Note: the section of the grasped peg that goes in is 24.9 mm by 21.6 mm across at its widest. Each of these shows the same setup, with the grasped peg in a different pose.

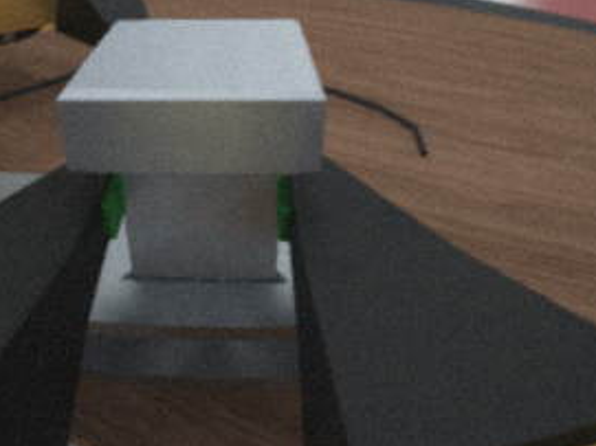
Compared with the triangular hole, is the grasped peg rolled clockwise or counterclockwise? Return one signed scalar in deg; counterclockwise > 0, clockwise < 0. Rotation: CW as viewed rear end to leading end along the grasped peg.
0.0

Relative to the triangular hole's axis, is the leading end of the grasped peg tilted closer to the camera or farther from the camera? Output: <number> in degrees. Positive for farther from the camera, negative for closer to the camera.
0.0

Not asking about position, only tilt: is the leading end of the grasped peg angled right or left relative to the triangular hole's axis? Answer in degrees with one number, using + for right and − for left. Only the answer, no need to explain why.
0.0

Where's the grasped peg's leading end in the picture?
(206, 250)

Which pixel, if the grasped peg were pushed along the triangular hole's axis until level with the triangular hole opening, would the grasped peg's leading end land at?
(206, 251)

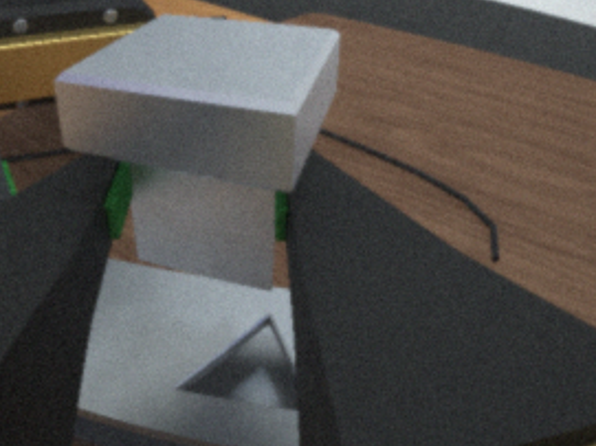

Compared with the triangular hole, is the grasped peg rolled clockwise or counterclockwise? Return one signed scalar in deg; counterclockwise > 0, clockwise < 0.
-5.8

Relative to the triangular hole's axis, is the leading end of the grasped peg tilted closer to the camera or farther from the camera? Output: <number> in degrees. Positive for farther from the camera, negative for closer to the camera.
0.0

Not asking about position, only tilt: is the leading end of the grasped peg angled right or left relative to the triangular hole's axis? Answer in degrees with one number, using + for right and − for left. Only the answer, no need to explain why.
0.0

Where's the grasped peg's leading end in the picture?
(216, 251)

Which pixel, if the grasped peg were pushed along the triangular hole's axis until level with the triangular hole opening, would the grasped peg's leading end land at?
(220, 337)
